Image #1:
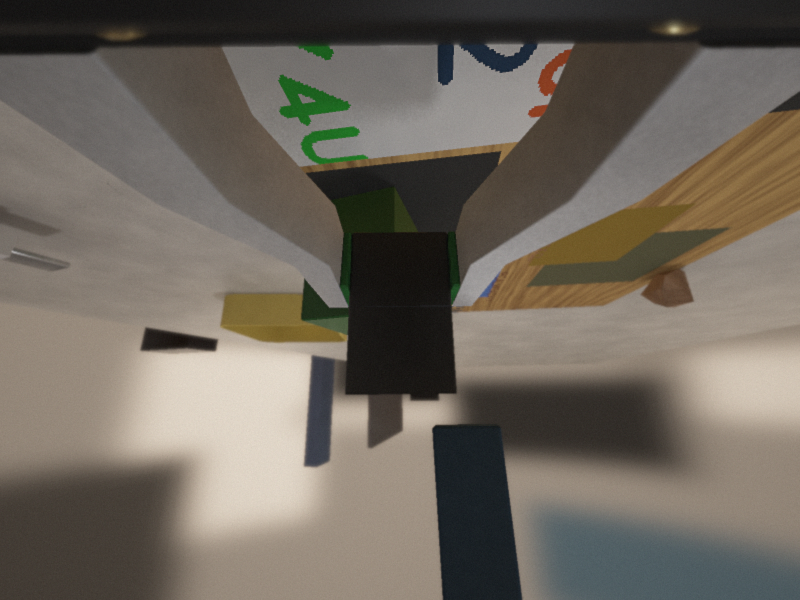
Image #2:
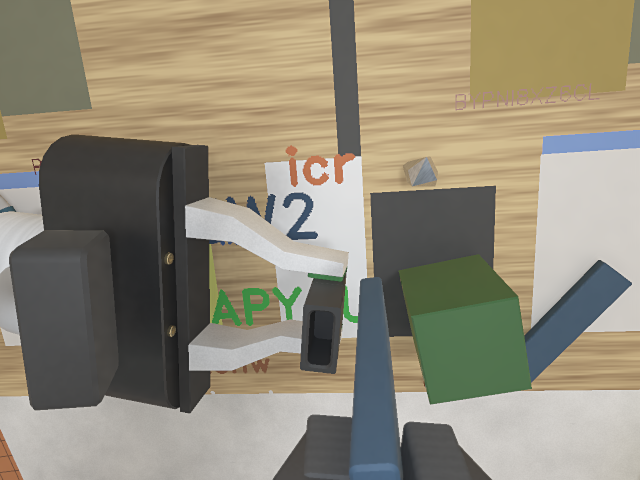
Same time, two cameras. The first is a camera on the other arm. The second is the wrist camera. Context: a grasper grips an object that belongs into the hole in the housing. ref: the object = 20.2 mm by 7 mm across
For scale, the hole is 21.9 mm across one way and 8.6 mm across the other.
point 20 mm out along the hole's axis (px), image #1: (401, 482)
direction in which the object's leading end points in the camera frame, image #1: [-0.03, -0.95, 0.30]
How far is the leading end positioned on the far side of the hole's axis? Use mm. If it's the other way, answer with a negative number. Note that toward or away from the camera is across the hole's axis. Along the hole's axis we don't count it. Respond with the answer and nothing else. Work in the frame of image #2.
-20
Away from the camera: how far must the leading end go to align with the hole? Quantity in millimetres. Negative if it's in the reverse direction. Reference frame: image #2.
20
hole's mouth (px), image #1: (401, 394)
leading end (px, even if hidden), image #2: (374, 306)
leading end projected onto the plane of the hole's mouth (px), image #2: (373, 294)
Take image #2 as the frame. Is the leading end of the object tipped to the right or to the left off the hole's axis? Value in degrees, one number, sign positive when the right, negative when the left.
0
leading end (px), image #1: (465, 425)
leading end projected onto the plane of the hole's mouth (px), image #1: (463, 393)
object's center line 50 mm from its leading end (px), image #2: (377, 400)
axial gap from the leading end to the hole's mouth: 9 mm
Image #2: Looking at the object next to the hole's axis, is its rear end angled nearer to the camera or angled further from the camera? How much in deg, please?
nearer, 1 degree
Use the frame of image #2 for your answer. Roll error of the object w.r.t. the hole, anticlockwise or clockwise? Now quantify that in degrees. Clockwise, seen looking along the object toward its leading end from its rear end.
anticlockwise, 13 degrees
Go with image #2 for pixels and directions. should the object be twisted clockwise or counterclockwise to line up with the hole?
clockwise
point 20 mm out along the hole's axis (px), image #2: (313, 371)
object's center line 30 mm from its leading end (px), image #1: (476, 542)
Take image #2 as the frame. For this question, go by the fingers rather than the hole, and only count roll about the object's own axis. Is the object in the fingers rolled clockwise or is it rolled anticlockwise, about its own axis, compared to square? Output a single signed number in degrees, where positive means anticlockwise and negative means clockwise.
13
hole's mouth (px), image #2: (320, 339)
